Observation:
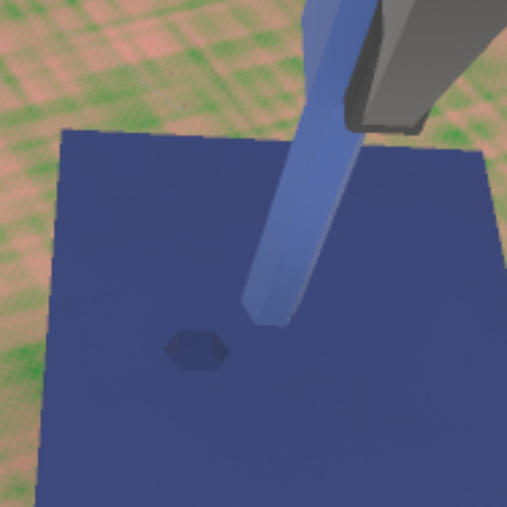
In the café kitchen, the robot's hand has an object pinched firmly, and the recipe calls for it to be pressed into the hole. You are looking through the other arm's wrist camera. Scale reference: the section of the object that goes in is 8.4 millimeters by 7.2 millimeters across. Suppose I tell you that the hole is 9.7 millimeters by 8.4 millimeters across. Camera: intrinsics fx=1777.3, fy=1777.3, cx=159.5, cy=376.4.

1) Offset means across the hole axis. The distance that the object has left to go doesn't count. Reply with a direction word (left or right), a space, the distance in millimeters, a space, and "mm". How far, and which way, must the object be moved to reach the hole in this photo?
left 9.4 mm
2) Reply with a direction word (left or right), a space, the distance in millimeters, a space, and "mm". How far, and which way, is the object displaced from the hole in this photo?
right 9.4 mm
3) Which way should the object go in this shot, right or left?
It should go left.
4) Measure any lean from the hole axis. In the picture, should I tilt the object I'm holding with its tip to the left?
No
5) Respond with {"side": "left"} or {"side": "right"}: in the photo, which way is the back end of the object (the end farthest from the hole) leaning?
{"side": "right"}
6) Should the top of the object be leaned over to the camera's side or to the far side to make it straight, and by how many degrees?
To the far side, 19 degrees.
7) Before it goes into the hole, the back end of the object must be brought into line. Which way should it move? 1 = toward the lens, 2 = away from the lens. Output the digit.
2
